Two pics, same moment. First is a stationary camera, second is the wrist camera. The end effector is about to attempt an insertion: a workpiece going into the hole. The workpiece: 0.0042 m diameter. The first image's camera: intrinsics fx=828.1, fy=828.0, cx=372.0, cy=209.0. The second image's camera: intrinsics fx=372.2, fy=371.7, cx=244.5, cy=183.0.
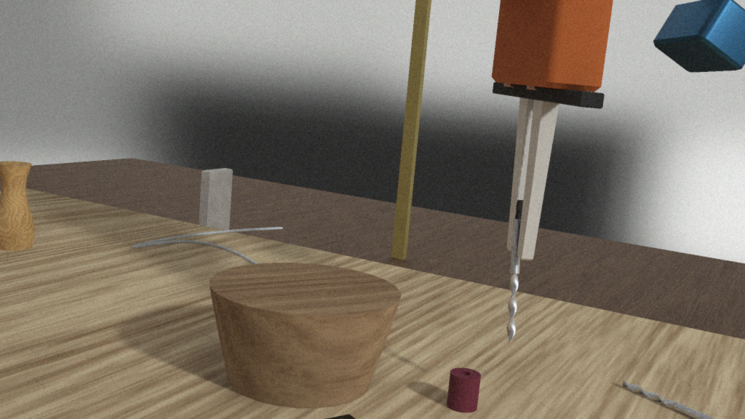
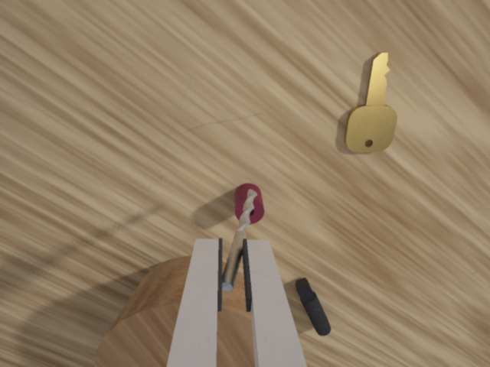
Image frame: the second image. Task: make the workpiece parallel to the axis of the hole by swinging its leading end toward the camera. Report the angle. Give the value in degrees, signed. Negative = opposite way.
3
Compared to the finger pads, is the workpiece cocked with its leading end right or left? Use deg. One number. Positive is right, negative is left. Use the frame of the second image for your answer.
12
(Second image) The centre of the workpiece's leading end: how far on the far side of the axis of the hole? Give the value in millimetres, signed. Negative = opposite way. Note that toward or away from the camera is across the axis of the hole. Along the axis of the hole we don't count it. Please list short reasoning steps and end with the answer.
The second image: leading end at (252, 192), hole at (249, 212)
The first image: leading end at (510, 341), hole at (465, 373)
Let g be the gap along the axis, d the offset away from the second image's camera, and s the offset to the right in the second image
s ≈ 2.5 mm
In the second image it looks -8.0 mm out along the axis: 0.54 g + 0.84 d - 0.01 s = -8.0
In the first image it looks 17.3 mm out along the axis: 0.94 g - 0.15 d - 0.31 s = 17.3
Solving: g = 16.1 mm, d = -19.8 mm
Answer: -19.8
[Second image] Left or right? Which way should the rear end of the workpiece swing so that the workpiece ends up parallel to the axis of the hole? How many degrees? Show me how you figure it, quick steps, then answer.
Leading end at (252, 192)
50 mm back along its center line: (230, 270)
If it were straight, that would be at (264, 274)
The difference has a component of 32.9 px left
At about 3.34 px/mm, that's 32.9 / 3.34 = 9.9 mm
Its rear end leans asin(9.9 / 50) = 11° that way, so its leading end points right
Answer: right, 11°
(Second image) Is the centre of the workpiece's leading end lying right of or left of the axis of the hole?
right
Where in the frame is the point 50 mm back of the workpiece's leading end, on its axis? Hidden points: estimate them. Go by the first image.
(517, 233)
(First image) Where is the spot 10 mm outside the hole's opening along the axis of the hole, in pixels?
(467, 352)
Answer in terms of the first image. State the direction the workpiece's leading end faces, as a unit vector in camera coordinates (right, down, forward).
[-0.07, 1.00, -0.03]
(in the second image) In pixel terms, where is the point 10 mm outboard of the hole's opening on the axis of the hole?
(251, 223)
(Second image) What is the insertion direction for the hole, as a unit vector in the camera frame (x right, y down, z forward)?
[-0.05, -0.47, 0.88]
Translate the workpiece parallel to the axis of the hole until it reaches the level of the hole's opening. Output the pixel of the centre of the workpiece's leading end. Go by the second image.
(250, 175)
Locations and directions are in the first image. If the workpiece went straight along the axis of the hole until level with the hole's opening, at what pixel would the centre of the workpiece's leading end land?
(506, 373)
